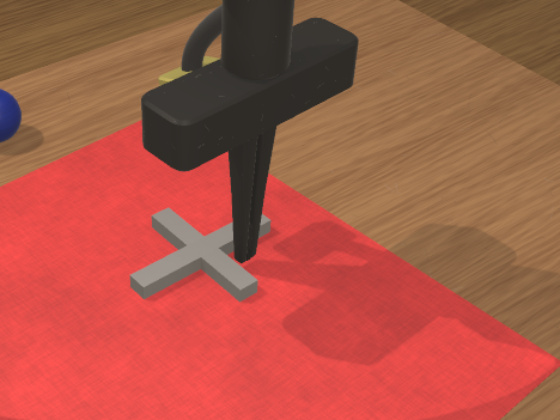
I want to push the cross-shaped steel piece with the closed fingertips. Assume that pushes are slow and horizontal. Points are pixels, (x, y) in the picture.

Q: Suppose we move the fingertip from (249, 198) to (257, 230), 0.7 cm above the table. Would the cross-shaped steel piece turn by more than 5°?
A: Yes.
